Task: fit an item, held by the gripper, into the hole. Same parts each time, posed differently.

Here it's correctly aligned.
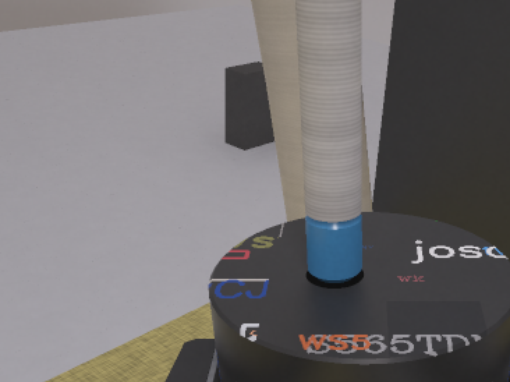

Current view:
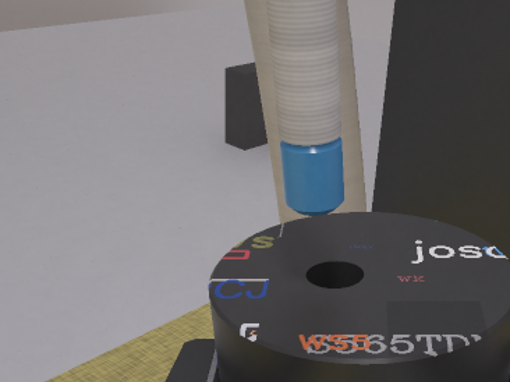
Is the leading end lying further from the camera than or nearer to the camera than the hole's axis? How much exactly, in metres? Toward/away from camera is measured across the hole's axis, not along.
nearer, 0.003 m
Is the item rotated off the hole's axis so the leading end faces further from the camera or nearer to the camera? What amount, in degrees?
further, 2 degrees
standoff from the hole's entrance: 0.012 m

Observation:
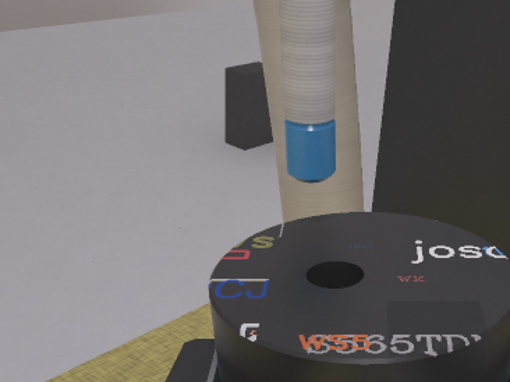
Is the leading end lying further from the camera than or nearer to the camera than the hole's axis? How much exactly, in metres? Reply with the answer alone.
further, 0.019 m
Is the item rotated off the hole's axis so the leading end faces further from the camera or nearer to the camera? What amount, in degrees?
further, 3 degrees
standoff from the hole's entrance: 0.008 m

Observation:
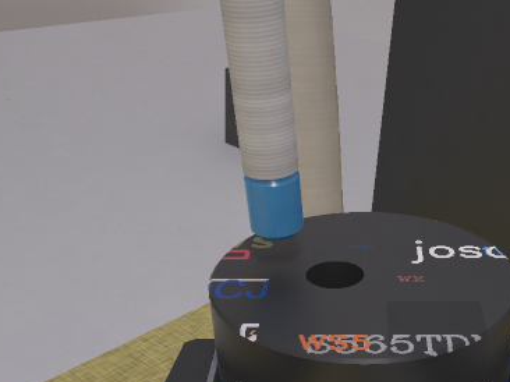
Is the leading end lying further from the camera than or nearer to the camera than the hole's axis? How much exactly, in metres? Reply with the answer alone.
further, 0.006 m
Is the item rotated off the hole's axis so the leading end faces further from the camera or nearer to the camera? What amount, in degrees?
further, 2 degrees
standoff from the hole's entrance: 0.004 m

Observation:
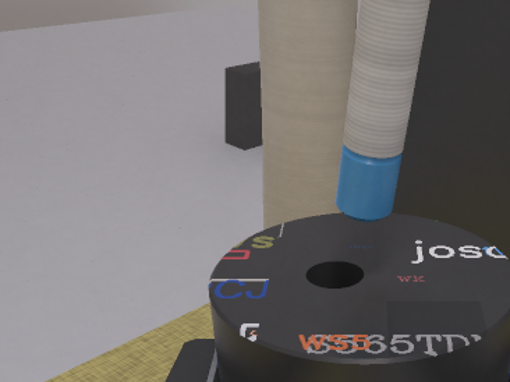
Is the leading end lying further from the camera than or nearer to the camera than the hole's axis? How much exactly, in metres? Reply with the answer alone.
nearer, 0.001 m
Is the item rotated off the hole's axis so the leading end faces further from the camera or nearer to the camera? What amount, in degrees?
further, 6 degrees
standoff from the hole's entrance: 0.010 m

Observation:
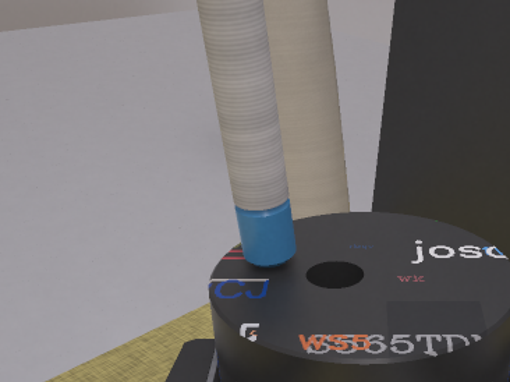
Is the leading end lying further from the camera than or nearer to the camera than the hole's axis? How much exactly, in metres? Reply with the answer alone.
further, 0.005 m
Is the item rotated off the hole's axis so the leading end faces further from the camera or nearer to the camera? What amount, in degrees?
further, 4 degrees
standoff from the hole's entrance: 0.001 m

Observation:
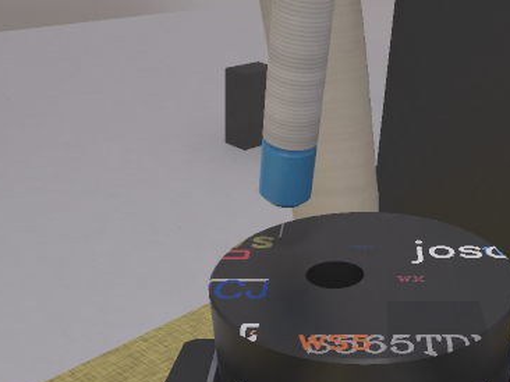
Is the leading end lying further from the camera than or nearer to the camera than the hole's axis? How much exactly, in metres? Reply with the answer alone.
further, 0.010 m
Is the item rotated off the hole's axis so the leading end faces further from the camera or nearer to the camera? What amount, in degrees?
further, 9 degrees
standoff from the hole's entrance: 0.008 m

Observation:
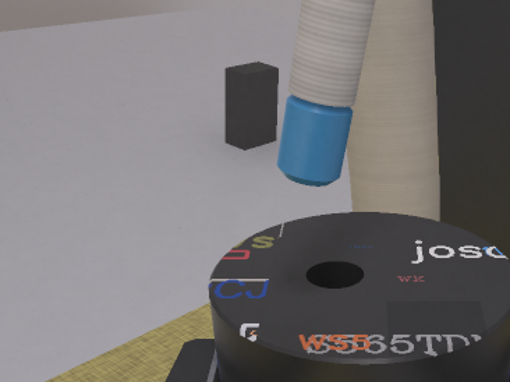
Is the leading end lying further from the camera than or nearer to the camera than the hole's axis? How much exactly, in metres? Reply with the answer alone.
nearer, 0.009 m
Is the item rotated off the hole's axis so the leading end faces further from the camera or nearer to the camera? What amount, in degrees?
nearer, 2 degrees
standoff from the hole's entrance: 0.018 m
